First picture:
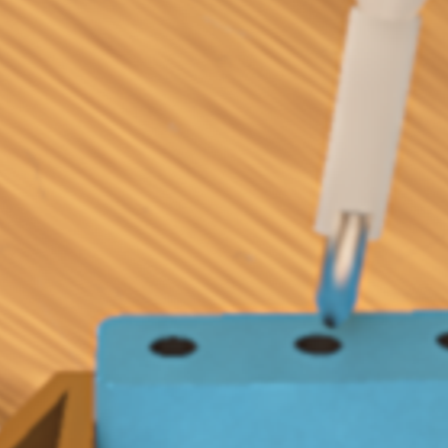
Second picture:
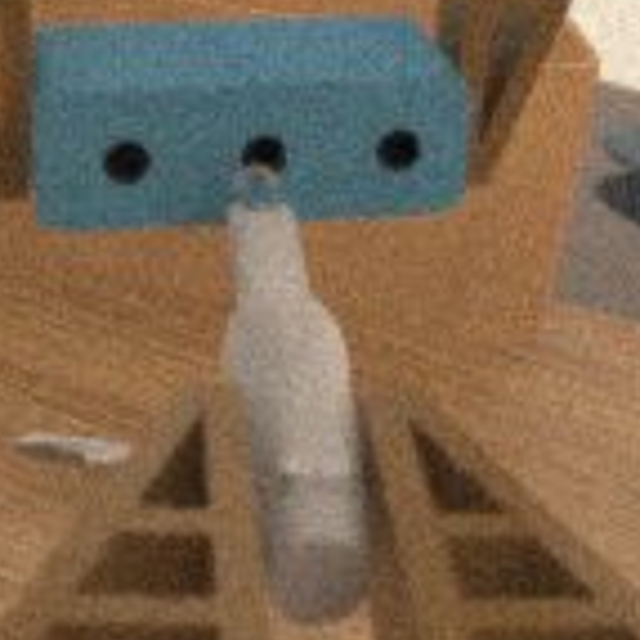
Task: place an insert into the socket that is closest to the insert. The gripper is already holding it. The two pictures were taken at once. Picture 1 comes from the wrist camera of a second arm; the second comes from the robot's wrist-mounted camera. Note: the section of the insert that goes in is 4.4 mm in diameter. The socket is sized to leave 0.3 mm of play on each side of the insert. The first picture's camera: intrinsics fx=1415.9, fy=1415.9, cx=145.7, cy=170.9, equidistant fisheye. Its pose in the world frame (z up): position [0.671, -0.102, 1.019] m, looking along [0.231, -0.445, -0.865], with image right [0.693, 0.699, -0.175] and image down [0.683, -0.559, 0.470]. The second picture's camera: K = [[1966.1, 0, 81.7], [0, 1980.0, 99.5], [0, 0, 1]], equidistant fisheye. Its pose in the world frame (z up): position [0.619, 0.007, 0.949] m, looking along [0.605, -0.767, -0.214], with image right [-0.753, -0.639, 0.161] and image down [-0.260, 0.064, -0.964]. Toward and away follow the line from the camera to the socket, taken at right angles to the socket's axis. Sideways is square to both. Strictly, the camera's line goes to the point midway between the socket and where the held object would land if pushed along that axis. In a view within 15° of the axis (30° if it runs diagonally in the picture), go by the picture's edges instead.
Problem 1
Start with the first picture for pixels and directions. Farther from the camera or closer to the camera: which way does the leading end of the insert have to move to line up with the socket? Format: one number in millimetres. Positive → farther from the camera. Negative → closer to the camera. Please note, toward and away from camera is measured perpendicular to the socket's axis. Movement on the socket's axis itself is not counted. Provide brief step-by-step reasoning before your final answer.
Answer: The first picture: tip at [330, 323], socket at [318, 344]
The second picture: tip at [253, 175], socket at [264, 156]
Let g be the gap along the axis, d the offset away from the first picture's camera, and s the offset to the right in the first picture
s ≈ 1.2 mm
In the first picture it looks 2.2 mm out along the axis: 0.89 g + 0.45 d = 2.2
In the second picture it looks 1.4 mm out along the axis: 0.44 g + 0.76 d - 0.47 s = 1.4
Solving: g = 1.6 mm, d = 1.6 mm
=> -1.6
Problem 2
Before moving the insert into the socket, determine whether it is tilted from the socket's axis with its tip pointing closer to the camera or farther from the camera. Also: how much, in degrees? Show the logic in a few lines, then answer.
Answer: If it were straight, the insert would be seen about 64° from end-on
It's seen about 62° from end-on
Its back end leans 64 - 62 = 2° closer to the camera, so its tip points farther from the camera
=> Farther, 2 degrees
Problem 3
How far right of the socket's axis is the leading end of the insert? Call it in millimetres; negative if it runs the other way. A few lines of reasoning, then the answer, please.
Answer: Tip at [330, 323], socket at [318, 344]
Gap along the axis ≈ 1.6 mm
Pushed straight in, it lands at [330, 338]
Its miss has a component of 11.4 px right
Scale that way ≈ 9.85 px/mm
Offset = 11.4 / 9.85 = 1.2 mm
=> 1.2
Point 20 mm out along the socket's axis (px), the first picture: [325, 157]
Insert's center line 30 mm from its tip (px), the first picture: [381, 42]
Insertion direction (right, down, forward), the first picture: [0.01, 0.94, 0.34]
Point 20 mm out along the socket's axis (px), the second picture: [301, 240]
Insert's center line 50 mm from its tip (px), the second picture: [289, 397]
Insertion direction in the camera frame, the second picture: [-0.09, -0.37, 0.92]
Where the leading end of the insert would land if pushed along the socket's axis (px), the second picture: [251, 169]
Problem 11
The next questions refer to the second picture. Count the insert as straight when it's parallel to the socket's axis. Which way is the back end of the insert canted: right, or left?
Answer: It's canted left.
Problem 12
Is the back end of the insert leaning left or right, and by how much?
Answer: Left, 5°
